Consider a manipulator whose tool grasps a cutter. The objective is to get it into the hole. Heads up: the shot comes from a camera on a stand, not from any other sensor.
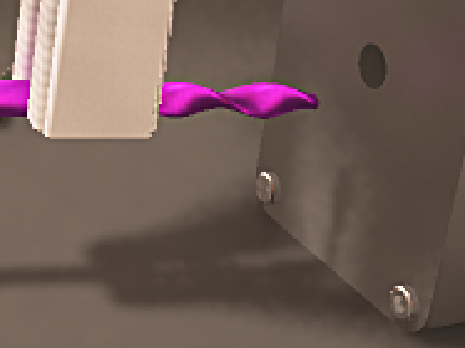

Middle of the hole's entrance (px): [372, 66]
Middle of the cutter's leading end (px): [312, 101]
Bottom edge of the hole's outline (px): [375, 89]
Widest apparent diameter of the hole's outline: 46 px
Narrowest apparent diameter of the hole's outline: 27 px
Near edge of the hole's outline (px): [386, 64]
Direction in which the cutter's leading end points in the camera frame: [0.99, -0.01, 0.17]
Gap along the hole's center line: 8.3 mm
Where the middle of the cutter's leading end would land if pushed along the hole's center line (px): [353, 94]
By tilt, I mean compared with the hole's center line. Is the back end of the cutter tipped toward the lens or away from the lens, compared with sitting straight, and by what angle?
Away from the lens, 12.5°
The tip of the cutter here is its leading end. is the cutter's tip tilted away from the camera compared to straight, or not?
no
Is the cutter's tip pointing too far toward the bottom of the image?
Yes
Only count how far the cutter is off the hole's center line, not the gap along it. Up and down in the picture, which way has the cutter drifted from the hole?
Down
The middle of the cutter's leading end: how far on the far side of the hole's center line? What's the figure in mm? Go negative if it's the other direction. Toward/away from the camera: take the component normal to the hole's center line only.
6.3
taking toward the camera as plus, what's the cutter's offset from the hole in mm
-6.3 mm
